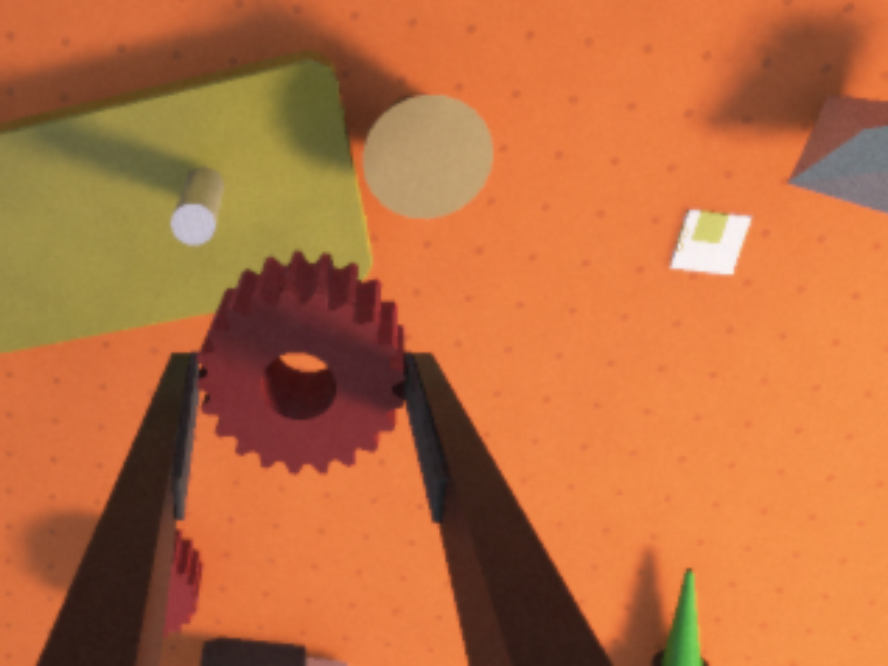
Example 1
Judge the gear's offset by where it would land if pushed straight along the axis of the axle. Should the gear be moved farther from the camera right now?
Yes

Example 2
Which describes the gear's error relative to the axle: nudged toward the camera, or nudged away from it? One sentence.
It's nudged toward the camera.

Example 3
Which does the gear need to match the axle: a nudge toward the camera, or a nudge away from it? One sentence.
It needs a nudge away from the camera.

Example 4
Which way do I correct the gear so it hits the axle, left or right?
left

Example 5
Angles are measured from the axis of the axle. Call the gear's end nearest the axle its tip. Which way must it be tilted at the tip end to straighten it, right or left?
left
